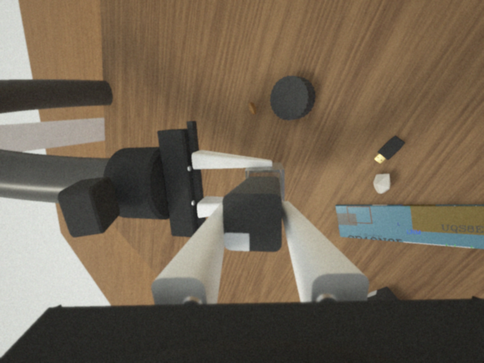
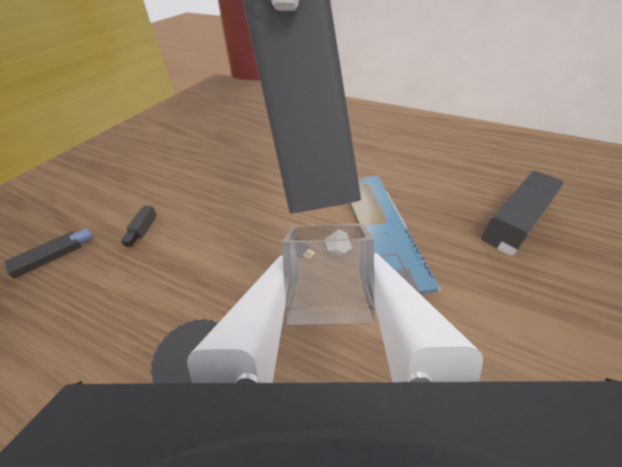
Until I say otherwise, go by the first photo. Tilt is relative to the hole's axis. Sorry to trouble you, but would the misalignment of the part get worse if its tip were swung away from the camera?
Yes

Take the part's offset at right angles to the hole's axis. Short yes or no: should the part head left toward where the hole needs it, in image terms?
No

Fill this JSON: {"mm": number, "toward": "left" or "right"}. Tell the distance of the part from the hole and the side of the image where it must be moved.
{"mm": 2.2, "toward": "right"}

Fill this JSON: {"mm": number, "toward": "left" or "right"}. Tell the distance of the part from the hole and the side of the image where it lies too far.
{"mm": 2.2, "toward": "left"}

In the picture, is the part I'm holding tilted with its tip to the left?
No
